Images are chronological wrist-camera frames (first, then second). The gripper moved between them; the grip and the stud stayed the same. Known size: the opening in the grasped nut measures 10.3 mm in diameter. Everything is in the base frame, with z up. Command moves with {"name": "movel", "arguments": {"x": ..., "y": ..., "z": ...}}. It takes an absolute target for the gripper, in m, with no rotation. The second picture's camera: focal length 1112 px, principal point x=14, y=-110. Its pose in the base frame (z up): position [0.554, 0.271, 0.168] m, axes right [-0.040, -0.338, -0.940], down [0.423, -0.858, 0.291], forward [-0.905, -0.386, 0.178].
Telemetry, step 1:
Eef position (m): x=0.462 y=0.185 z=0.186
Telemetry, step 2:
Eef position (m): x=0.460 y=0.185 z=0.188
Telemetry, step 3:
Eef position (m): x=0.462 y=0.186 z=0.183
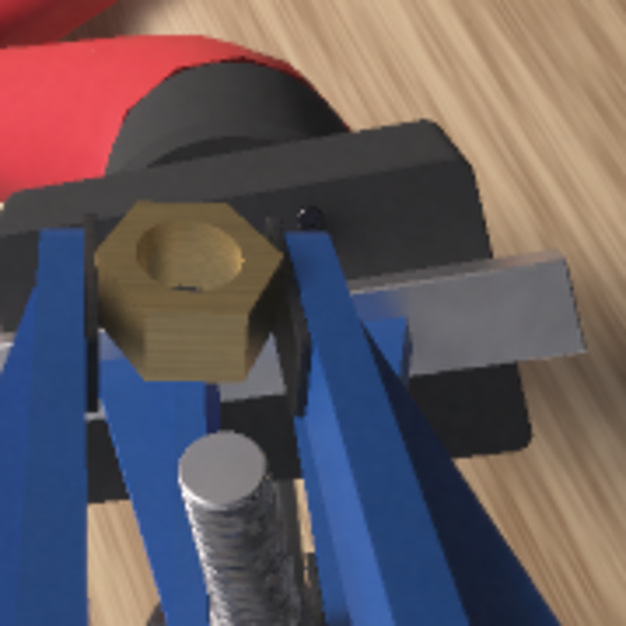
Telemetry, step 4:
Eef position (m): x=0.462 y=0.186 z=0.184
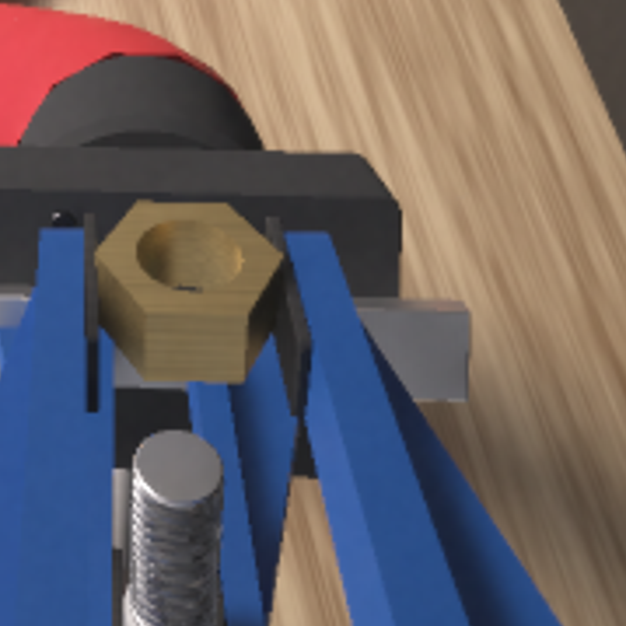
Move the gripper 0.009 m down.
{"name": "movel", "arguments": {"x": 0.462, "y": 0.186, "z": 0.175}}

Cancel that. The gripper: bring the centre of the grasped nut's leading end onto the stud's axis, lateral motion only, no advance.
{"name": "movel", "arguments": {"x": 0.462, "y": 0.186, "z": 0.184}}
